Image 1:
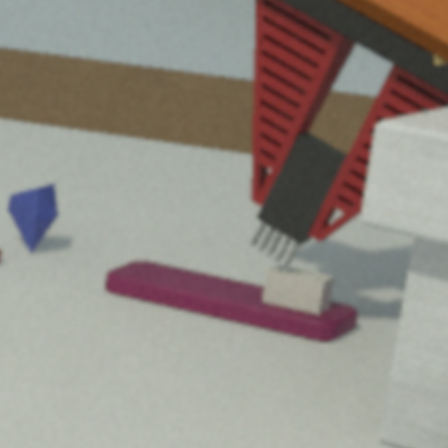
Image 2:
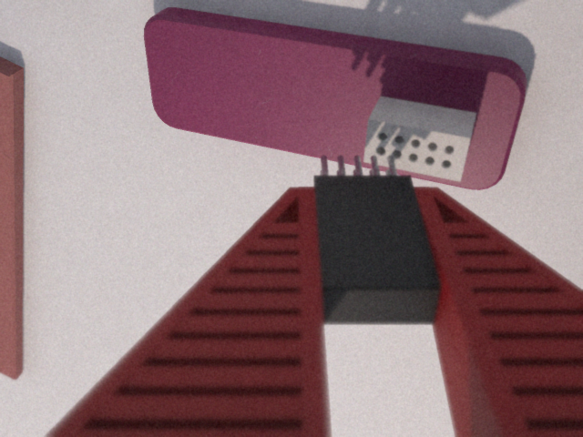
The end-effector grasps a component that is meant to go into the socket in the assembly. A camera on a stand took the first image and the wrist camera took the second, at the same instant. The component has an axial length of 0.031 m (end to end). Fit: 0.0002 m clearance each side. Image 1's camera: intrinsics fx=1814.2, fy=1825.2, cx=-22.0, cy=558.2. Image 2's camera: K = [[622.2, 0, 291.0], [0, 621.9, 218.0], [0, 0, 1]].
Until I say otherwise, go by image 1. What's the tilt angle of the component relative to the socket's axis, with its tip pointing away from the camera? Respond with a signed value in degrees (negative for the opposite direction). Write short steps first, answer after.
If it were straight, the component would be seen about 77° from end-on
It's seen about 72° from end-on
Its back end leans 77 - 72 = 5° nearer to the camera, so its tip points further from the camera
So: 5

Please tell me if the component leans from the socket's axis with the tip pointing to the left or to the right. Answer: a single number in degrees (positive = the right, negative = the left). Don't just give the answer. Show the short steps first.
Tip at [269, 255]
30 mm back along its center line: [324, 149]
If it were straight, that would be at [286, 135]
The difference has a component of 39.5 px to the right
At about 4.11 px/mm, that's 39.5 / 4.11 = 9.6 mm
Its back end leans asin(9.6 / 30) = 19° that way, so its tip points to the left
So: -19

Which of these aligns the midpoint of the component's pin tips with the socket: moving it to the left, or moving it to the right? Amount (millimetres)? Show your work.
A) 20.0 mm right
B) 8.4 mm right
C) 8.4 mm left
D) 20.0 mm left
Tip at [269, 255], socket at [300, 273]
Gap along the axis ≈ 3.5 mm
Pushed straight in, it lands at [267, 268]
Its miss has a component of 33.4 px to the left
Scale that way ≈ 3.98 px/mm
Offset = 33.4 / 3.98 = 8.4 mm
So: B
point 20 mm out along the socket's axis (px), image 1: [312, 194]
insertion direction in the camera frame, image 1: [-0.08, 0.91, 0.40]
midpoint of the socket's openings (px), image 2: [414, 150]
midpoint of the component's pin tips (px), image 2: [356, 165]
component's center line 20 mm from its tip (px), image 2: [369, 247]
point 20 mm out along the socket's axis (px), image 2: [385, 227]
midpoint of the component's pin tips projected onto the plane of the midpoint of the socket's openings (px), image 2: [362, 153]

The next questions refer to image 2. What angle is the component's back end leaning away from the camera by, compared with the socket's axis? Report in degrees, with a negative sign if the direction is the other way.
-6
